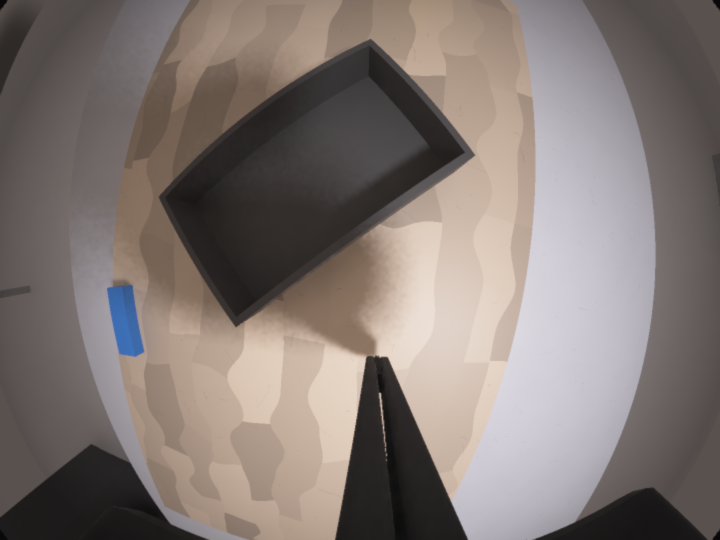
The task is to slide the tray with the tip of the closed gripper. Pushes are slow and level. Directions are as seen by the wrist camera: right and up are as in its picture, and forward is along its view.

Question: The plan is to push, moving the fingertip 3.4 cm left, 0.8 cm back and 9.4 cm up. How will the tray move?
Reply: It slides along with almost no turn.

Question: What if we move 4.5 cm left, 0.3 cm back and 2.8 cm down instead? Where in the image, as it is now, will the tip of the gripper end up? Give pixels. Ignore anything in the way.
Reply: (299, 406)

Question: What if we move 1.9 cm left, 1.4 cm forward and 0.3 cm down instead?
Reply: (344, 361)

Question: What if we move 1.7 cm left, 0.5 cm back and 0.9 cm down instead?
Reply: (346, 382)
